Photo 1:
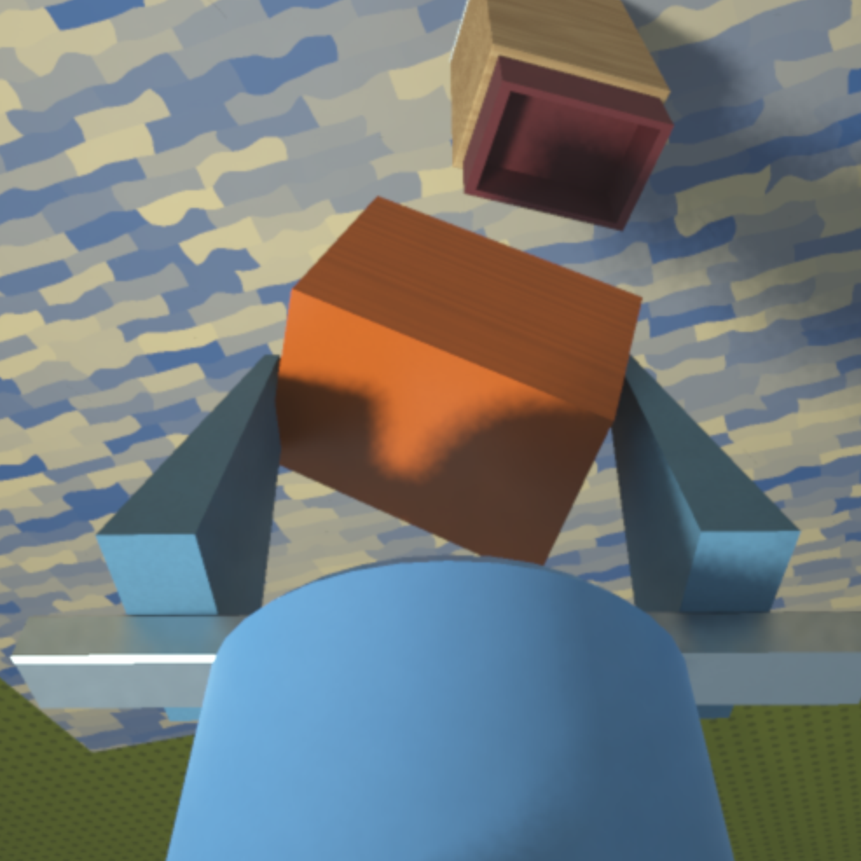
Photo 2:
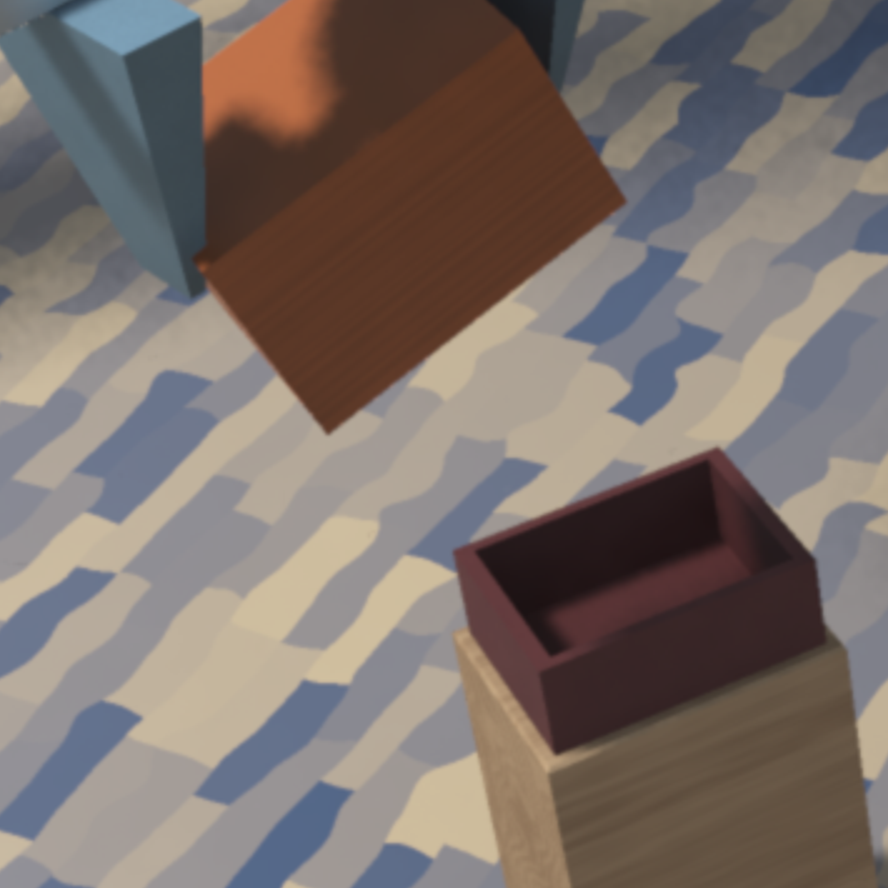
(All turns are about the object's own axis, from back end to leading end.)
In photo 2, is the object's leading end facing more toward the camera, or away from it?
Away

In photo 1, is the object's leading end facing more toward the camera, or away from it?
Away

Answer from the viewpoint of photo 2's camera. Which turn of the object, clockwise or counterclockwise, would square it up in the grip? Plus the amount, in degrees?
Counterclockwise, 13.8°

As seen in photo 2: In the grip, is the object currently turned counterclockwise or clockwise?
Clockwise
